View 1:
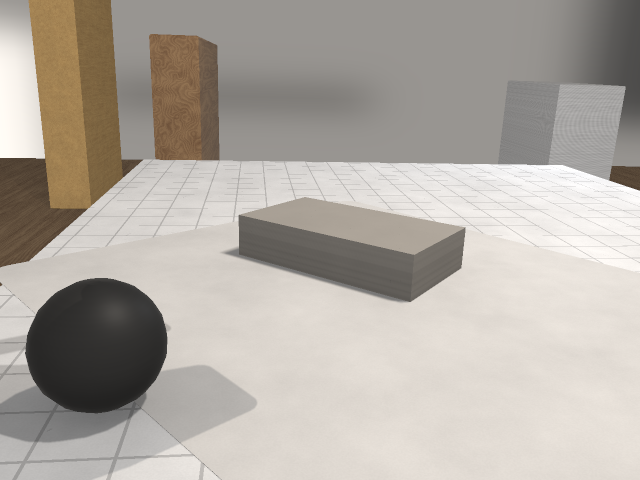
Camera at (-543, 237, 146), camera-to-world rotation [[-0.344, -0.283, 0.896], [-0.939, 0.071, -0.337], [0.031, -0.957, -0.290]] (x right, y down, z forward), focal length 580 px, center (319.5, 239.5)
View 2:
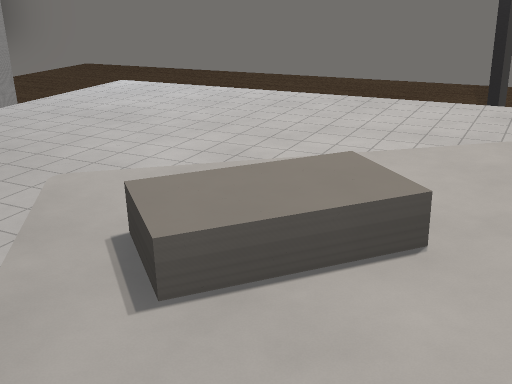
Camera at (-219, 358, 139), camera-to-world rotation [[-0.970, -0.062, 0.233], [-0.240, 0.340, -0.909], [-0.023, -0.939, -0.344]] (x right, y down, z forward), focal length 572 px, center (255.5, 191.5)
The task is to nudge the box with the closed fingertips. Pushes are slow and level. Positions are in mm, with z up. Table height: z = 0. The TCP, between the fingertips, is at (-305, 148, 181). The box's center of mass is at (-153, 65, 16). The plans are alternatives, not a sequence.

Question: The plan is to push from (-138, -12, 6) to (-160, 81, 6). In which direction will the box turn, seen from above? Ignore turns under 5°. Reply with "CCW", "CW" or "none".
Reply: CW

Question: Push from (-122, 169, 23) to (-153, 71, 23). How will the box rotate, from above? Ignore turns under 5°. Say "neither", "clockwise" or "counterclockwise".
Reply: clockwise

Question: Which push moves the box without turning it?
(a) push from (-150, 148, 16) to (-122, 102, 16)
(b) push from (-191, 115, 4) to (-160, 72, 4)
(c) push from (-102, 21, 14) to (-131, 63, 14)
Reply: (b)

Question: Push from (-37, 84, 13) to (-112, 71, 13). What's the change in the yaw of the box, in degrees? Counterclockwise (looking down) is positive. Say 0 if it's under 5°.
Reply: 0
